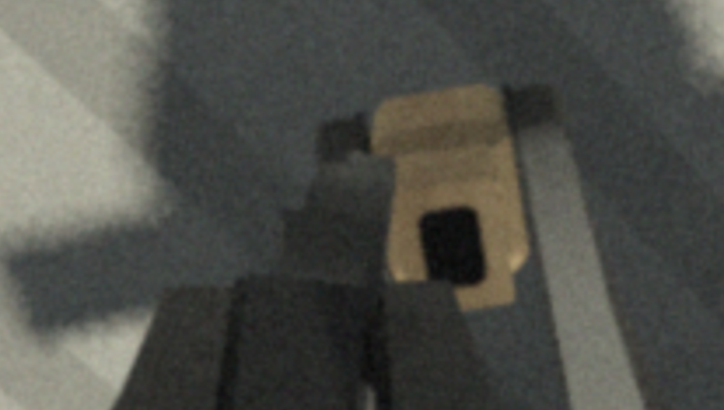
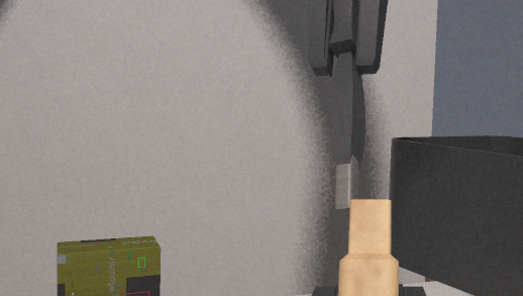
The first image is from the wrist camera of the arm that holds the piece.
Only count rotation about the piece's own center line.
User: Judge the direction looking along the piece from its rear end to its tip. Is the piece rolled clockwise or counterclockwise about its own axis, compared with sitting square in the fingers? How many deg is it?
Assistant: Clockwise, 8°
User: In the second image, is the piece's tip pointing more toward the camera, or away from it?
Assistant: Toward
